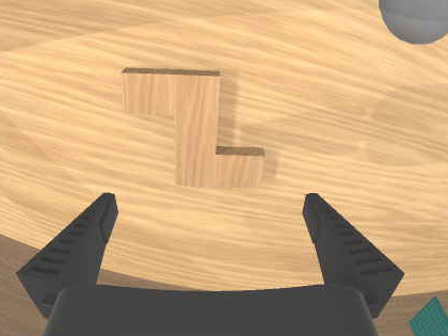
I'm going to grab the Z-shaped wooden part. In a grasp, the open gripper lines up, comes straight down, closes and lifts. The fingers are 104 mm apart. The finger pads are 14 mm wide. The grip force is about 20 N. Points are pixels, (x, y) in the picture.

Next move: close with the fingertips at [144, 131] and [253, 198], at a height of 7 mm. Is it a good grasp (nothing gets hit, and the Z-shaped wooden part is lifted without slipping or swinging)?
No
